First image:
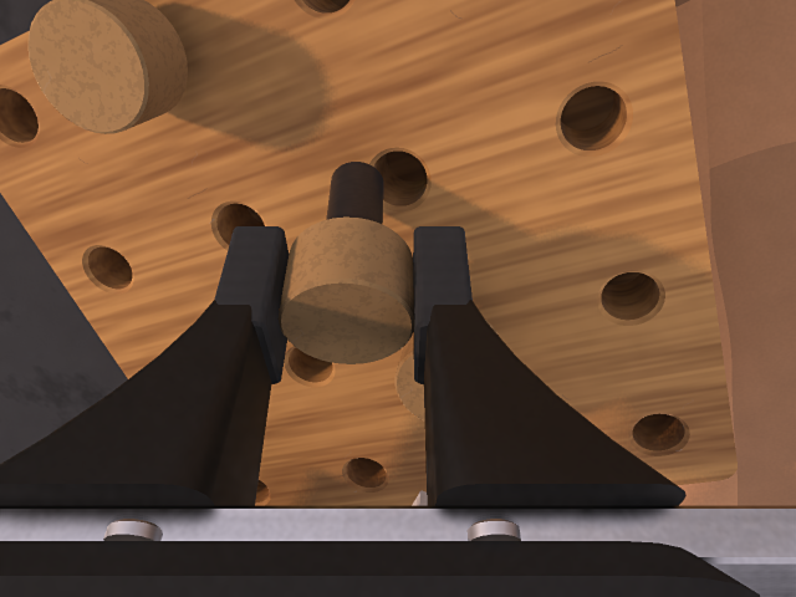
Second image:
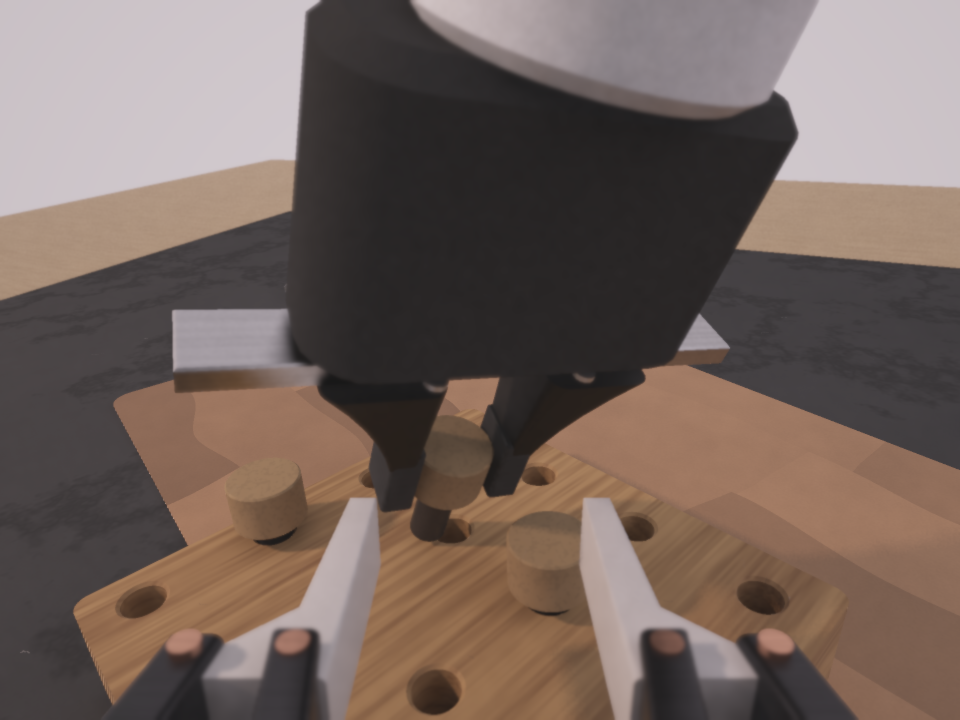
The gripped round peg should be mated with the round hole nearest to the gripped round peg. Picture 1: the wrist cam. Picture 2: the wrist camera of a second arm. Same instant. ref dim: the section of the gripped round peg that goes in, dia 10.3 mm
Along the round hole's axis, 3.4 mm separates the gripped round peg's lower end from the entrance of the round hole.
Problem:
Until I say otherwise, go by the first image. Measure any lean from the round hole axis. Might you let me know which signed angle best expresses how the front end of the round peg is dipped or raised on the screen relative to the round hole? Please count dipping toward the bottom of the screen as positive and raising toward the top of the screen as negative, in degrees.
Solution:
-19°
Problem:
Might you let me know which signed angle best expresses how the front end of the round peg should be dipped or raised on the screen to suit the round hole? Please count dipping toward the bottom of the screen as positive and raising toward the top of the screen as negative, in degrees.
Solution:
+19°
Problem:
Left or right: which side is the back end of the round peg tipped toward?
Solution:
Right
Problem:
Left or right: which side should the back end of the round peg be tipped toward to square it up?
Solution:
Left
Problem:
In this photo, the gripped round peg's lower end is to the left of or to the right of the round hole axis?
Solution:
Left
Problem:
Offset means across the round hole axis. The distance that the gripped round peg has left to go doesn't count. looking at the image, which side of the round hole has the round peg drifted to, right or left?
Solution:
left
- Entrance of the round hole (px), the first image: [398, 180]
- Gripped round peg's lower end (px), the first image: [357, 183]
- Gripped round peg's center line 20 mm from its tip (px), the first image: [352, 255]
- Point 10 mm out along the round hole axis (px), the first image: [388, 197]
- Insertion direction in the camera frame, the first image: [0.17, -0.49, 0.85]
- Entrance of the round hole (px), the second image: [452, 528]
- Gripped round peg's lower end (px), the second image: [427, 526]
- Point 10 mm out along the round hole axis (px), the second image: [450, 500]
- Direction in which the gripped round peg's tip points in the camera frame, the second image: [-0.24, 0.75, 0.62]
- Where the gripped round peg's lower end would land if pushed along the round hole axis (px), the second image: [428, 535]
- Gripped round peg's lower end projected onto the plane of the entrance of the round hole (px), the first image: [361, 178]
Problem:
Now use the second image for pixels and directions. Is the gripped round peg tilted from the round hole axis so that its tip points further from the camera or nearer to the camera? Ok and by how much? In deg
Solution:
16° further
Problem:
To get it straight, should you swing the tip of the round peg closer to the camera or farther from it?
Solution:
closer
